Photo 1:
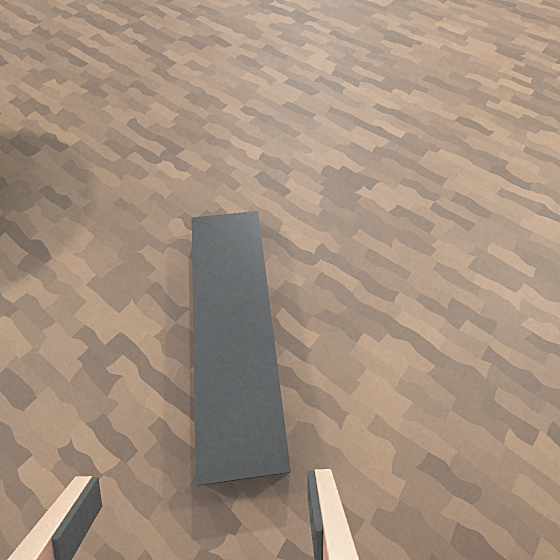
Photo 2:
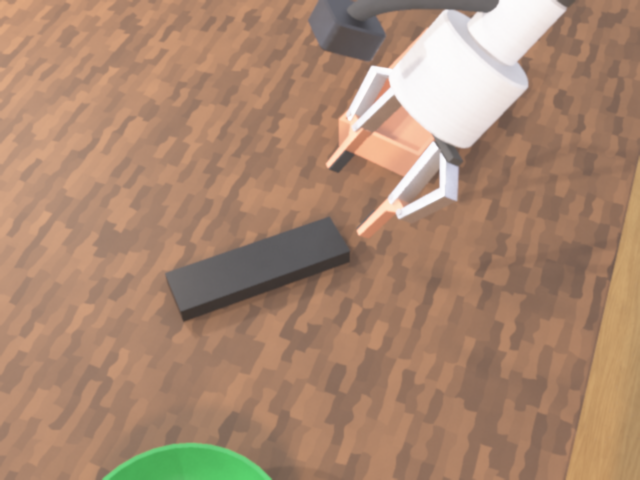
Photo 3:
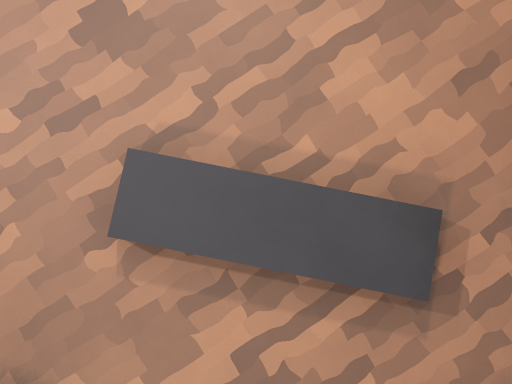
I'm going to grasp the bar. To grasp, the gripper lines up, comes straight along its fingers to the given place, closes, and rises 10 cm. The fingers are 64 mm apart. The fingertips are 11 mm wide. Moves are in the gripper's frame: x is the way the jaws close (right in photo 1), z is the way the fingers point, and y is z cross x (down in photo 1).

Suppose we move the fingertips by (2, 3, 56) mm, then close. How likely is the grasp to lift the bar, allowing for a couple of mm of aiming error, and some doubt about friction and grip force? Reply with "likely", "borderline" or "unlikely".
borderline

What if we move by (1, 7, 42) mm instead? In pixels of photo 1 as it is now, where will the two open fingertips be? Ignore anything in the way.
(149, 431) and (300, 427)

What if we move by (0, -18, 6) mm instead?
(103, 427) and (305, 421)
